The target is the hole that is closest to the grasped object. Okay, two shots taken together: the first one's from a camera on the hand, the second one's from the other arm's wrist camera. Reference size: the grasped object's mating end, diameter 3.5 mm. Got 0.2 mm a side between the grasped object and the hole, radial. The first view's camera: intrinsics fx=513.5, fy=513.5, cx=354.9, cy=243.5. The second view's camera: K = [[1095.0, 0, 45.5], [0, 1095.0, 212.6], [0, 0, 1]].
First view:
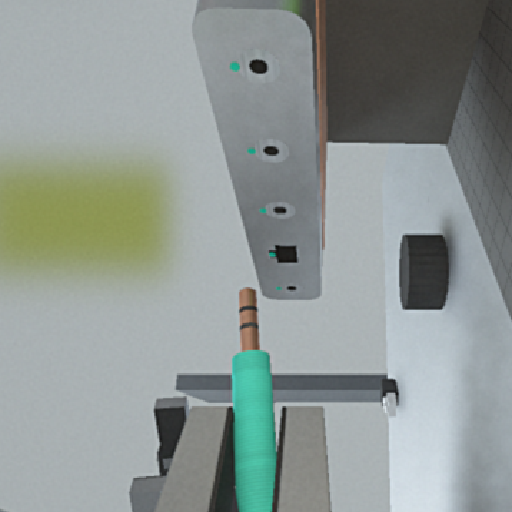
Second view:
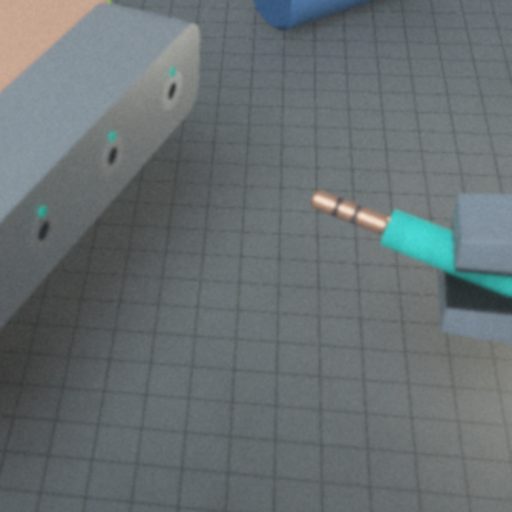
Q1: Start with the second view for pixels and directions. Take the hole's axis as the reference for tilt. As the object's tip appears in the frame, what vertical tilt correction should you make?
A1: Tip tilted down
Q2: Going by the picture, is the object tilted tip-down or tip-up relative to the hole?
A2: tip-up
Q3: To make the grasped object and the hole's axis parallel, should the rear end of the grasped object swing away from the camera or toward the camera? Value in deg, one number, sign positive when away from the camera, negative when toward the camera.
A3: -7.8
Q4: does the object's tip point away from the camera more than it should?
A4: no
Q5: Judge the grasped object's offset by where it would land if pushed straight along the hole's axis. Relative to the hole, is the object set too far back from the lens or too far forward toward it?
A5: Too far back from the lens, 2 mm.
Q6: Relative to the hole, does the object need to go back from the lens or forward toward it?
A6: Forward toward the lens, 2 mm.
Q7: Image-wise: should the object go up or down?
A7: Down
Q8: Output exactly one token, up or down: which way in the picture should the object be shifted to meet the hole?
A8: down
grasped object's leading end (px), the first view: (247, 290)
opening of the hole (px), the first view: (271, 150)
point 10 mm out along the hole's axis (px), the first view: (268, 183)
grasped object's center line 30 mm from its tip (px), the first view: (255, 449)
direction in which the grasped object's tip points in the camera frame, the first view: [-0.16, -0.82, 0.55]
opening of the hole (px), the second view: (112, 155)
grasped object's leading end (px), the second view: (312, 197)
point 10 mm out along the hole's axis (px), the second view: (157, 170)
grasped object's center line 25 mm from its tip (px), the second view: (448, 251)
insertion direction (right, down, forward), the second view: [-0.84, -0.30, 0.45]
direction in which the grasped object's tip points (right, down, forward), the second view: [-0.87, -0.38, 0.32]
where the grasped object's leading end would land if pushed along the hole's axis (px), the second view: (122, 139)
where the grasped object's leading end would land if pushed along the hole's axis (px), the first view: (264, 139)
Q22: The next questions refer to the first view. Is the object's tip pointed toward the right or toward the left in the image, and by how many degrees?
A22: Toward the left, 7.9°
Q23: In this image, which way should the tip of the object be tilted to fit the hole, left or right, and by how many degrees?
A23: Right, 7.9 degrees
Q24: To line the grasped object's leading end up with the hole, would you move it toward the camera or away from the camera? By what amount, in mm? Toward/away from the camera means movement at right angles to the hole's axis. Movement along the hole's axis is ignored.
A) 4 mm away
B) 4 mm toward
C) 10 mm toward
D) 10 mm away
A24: A
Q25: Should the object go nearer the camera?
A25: No
